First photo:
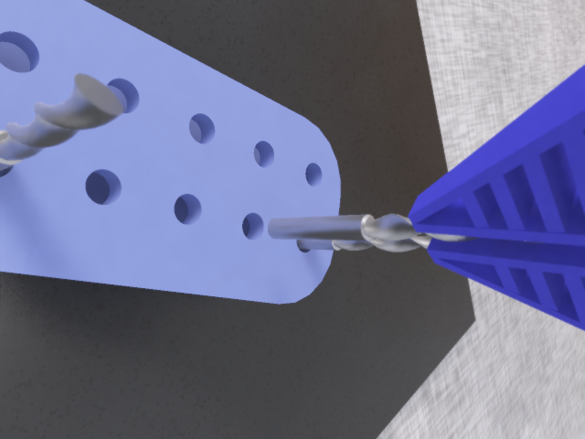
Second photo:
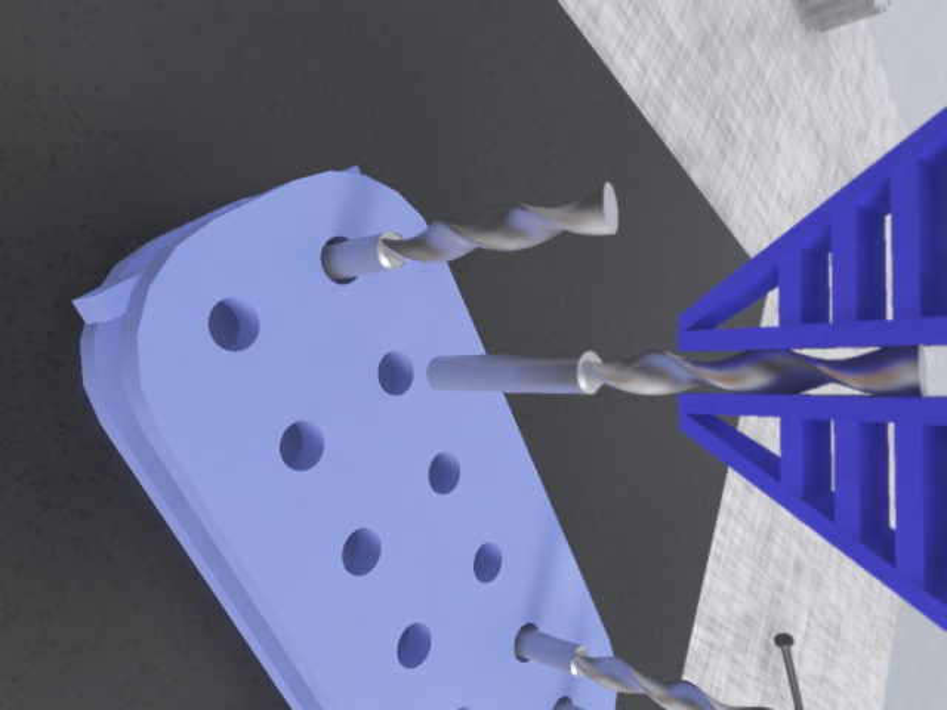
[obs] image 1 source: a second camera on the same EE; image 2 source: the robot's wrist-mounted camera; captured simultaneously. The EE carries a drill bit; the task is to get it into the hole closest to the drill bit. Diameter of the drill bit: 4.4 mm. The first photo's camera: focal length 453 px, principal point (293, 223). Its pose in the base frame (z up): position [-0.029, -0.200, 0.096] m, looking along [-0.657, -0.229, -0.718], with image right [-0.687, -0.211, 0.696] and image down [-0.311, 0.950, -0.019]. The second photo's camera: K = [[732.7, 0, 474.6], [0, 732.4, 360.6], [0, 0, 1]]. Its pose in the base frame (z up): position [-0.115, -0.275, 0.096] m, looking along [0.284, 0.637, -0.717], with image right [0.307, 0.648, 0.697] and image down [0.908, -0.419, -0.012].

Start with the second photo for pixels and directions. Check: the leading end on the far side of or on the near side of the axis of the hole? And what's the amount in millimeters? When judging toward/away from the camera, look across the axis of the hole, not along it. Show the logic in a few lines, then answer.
The second photo: leading end at (437, 373), hole at (396, 373)
The first photo: leading end at (274, 228), hole at (253, 226)
Let g be the gap along the axis, d the offset away from the second photo's camera, and s the offset downward in the second photo
s ≈ 0.0 mm
In the second photo it looks 5.2 mm out along the axis: 0.62 g + 0.79 d = 5.2
In the first photo it looks 4.3 mm out along the axis: 0.63 g - 0.54 d - 0.56 s = 4.3
Solving: g = 7.5 mm, d = 0.7 mm
=> 0.7 mm to the far side

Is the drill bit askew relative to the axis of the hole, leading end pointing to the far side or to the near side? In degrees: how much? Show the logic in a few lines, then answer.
Leading end at (437, 373)
50 mm back along its center line: (860, 371)
If it were straight, that would be at (860, 373)
The difference has a component of 0.2 px to the far side
At about 4.49 px/mm, that's 0.2 / 4.49 = 0.0 mm
Its rear end leans asin(0.0 / 50) = 0° that way
=> 0 degrees

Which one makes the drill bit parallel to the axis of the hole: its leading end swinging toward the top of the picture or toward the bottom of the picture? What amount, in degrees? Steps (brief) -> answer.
Leading end at (437, 373)
50 mm back along its center line: (860, 371)
If it were straight, that would be at (860, 373)
The difference has a component of 2.6 px toward the top of the picture
At about 12.8 px/mm, that's 2.6 / 12.8 = 0.2 mm
Its rear end leans asin(0.2 / 50) = 0° that way
=> 0 degrees
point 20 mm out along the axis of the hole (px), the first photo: (320, 225)
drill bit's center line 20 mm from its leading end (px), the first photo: (350, 227)
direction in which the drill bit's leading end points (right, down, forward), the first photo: [-0.70, 0.02, 0.72]
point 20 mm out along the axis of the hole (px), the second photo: (504, 373)
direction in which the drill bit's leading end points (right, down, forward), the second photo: [-0.70, 0.02, 0.72]
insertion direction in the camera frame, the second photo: [-0.70, 0.01, 0.72]
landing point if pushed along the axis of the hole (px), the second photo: (400, 373)
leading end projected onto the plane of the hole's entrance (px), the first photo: (251, 228)

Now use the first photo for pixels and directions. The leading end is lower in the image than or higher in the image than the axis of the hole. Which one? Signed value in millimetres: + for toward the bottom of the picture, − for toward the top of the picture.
0.5

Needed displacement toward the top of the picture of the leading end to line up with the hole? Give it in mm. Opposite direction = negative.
0.5
